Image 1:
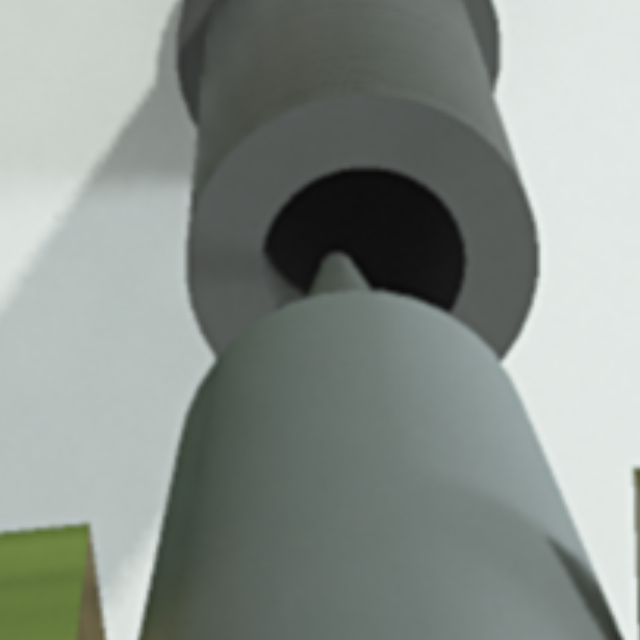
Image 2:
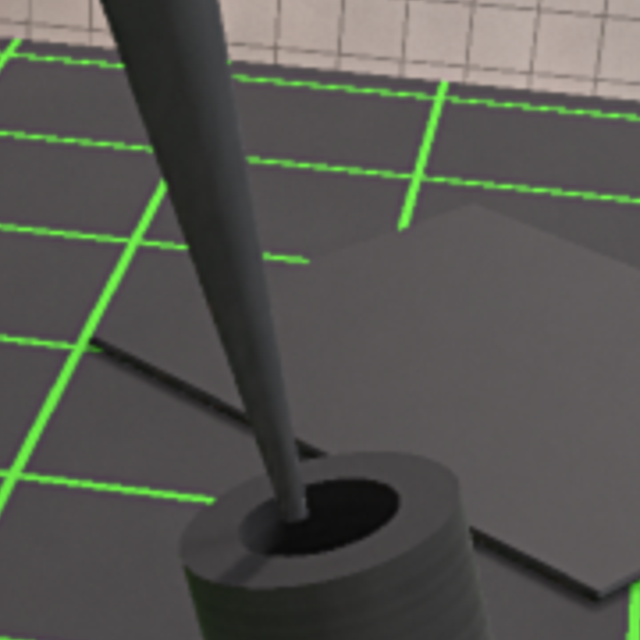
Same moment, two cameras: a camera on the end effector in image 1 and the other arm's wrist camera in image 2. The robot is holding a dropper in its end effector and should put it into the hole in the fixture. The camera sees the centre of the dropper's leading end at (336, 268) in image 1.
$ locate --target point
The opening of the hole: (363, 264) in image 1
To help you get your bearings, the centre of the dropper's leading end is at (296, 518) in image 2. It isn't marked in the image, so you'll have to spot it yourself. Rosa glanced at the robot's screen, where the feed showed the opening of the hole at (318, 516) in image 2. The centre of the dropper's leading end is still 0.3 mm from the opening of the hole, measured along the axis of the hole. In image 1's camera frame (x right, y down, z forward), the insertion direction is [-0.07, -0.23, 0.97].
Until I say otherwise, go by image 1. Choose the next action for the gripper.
Swing the dropper's back end 12 degrees away from the camera, pivoting on its tip. Move the dropper 1.4 mm right. Then push it straight in.
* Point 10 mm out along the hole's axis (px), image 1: (372, 342)
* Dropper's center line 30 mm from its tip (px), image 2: (175, 58)
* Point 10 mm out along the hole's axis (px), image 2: (284, 376)
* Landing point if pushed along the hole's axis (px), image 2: (297, 522)
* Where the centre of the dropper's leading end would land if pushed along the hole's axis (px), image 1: (336, 266)
